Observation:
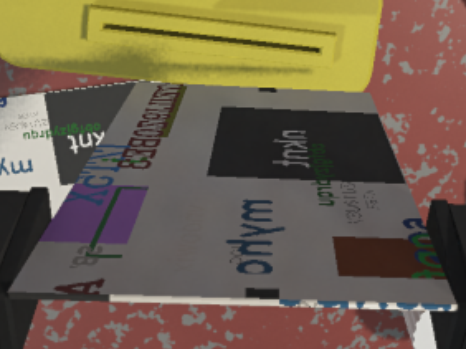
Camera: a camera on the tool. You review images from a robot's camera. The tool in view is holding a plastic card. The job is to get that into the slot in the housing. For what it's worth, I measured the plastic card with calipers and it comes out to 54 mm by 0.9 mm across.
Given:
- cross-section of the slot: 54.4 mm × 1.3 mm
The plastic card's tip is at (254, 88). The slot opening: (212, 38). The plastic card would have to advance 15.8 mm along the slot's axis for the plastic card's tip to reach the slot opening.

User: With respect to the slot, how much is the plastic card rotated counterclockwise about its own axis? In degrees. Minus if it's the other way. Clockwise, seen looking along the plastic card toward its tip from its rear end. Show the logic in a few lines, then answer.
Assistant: Across its tip, its midline runs from (143, 83) to (363, 93)
Matched to the slot, that would run from (143, 76) to (363, 100)
So it's rolled about 4° counterclockwise
Answer: 4
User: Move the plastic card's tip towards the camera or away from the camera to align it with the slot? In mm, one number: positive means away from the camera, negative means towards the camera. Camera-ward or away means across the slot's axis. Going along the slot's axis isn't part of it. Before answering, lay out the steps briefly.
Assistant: Tip at (254, 88), slot at (212, 38)
Gap along the axis ≈ 15.8 mm
Pushed straight in, it lands at (255, 68)
Its miss has a component of 24.3 px away from the camera
Scale that way ≈ 3.85 px/mm
Offset = 24.3 / 3.85 = 6.3 mm
Answer: -6.3
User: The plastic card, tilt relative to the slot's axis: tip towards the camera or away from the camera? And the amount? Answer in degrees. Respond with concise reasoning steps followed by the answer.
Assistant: Tip at (254, 88)
50 mm back along its center line: (247, 178)
If it were straight, that would be at (251, 183)
The difference has a component of 5.2 px towards the camera
At about 5.63 px/mm, that's 5.2 / 5.63 = 0.9 mm
Its rear end leans asin(0.9 / 50) = 1° that way, so its tip points away from the camera
Answer: away, 1°
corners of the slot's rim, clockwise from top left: (106, 24), (316, 48), (315, 53), (106, 29)
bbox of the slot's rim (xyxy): [106, 24, 316, 53]
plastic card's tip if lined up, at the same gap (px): (208, 56)
